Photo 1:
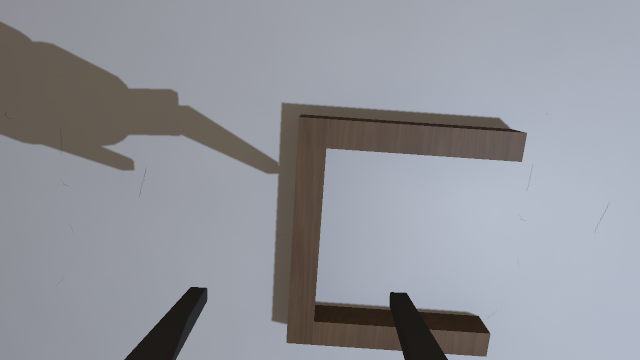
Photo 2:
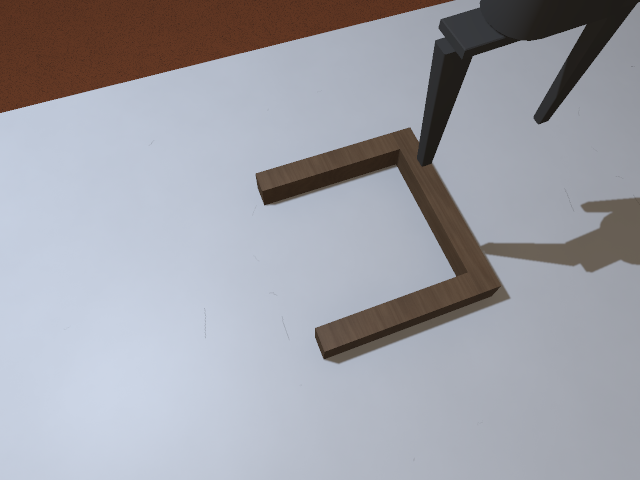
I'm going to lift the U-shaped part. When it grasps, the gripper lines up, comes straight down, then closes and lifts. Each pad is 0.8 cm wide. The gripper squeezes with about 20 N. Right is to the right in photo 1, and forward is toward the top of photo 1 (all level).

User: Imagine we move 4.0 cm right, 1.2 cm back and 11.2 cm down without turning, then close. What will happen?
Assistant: A finger hits the U-shaped part on the way in.

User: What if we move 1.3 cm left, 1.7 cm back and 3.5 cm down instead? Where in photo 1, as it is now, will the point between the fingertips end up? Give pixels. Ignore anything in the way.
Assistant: [277, 291]

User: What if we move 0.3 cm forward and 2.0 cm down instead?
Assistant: [301, 269]
